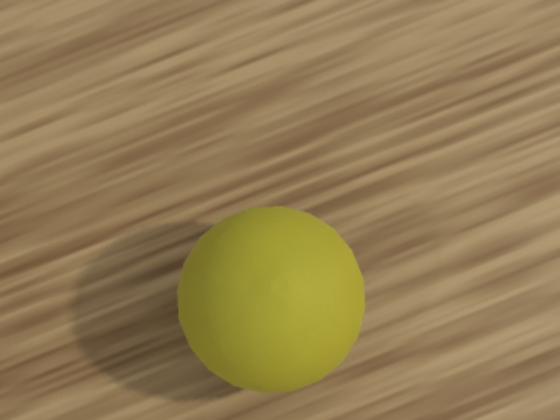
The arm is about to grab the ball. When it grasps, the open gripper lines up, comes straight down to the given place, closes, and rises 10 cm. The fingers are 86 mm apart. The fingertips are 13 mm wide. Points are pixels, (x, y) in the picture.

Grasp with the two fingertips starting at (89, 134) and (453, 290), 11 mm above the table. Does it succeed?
No
